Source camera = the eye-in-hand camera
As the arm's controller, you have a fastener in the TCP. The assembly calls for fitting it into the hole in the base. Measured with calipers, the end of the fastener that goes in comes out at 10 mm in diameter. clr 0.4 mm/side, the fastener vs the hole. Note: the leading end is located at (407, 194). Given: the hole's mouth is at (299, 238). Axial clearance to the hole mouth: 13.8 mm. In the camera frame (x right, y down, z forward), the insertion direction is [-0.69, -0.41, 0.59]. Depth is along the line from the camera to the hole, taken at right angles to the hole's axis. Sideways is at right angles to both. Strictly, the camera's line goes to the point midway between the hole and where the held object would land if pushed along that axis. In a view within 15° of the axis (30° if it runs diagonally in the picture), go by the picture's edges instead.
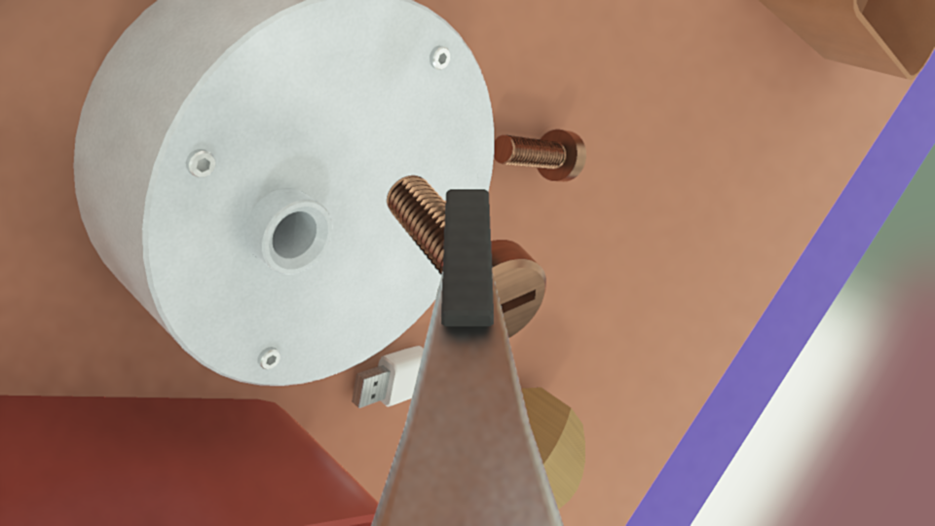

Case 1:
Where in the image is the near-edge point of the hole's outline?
(281, 228)
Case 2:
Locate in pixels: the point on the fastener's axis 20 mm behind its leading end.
(453, 249)
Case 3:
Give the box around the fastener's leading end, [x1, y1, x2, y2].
[385, 174, 427, 214]
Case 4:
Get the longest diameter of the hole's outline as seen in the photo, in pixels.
52
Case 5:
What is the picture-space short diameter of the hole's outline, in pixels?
39
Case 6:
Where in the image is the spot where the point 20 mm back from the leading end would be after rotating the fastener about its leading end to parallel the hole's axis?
(474, 232)
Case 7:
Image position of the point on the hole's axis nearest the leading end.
(337, 265)
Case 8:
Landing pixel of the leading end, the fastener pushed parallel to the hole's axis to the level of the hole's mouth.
(366, 172)
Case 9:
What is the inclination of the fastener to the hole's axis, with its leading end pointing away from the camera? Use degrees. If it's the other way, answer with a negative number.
6
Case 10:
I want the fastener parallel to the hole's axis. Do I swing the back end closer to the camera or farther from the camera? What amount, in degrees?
6 degrees farther
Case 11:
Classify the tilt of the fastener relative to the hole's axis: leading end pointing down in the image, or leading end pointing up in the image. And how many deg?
14 degrees up
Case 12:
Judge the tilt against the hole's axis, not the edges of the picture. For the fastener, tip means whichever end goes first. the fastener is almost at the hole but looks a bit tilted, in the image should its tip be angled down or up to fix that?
its tip should be angled down.
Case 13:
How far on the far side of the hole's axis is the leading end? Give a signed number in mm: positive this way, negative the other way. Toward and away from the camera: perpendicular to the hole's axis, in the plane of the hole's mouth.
5.8
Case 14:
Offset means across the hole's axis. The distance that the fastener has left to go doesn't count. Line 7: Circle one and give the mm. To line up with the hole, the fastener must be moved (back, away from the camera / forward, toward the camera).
Forward, toward the camera, 5.8 mm
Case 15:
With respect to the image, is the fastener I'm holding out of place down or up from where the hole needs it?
up
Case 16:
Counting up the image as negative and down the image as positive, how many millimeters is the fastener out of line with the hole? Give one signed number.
-19.6 mm
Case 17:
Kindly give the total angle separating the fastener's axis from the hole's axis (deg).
15
